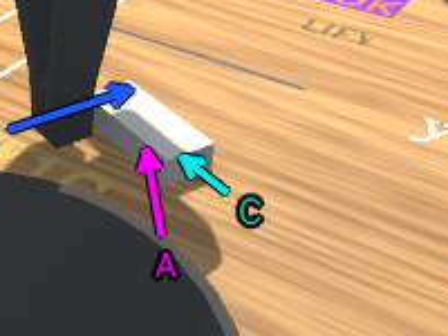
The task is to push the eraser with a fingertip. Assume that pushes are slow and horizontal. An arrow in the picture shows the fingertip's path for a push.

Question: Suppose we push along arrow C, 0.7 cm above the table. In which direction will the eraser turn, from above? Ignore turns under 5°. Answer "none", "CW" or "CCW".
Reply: none

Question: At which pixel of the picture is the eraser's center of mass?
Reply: (146, 130)

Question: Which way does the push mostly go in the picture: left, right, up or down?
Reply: left
